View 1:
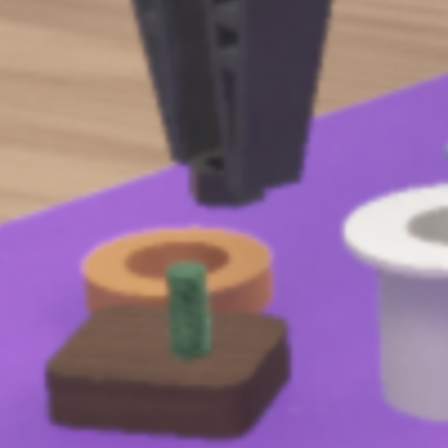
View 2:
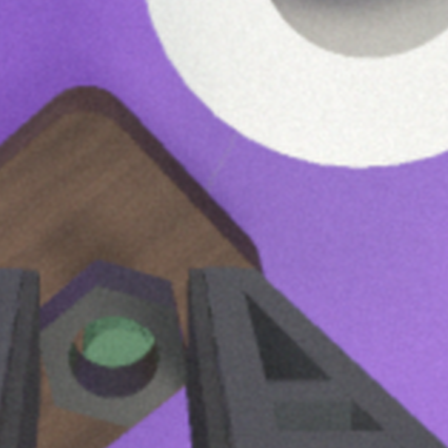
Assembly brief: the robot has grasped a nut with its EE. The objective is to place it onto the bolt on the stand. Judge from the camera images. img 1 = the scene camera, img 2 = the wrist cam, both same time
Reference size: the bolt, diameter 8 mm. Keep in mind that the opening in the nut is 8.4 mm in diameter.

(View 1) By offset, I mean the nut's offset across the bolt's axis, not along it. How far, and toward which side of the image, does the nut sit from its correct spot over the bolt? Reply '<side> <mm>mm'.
right 8.3mm
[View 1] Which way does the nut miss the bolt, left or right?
right
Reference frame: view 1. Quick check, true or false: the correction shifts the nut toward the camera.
True
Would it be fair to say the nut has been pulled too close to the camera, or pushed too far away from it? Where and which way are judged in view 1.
pushed
